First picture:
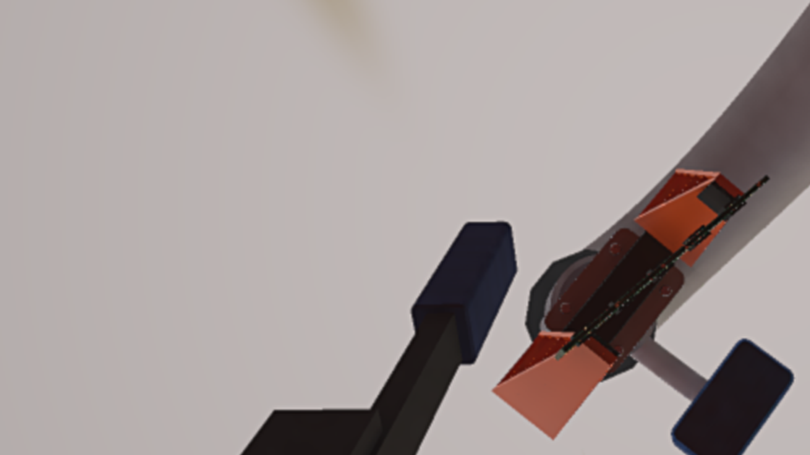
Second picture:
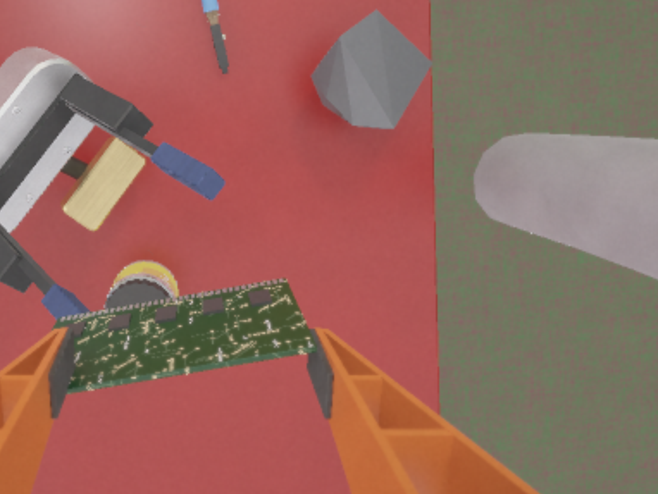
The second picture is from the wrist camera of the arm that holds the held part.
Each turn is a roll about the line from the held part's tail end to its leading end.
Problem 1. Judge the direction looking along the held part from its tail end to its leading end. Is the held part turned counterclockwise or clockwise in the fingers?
Counterclockwise
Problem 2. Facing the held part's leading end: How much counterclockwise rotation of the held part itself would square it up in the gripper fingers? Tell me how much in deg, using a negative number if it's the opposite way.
+11
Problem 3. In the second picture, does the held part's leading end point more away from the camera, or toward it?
Away
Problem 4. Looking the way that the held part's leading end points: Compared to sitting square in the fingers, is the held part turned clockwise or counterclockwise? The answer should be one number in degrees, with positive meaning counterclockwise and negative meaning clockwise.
+11
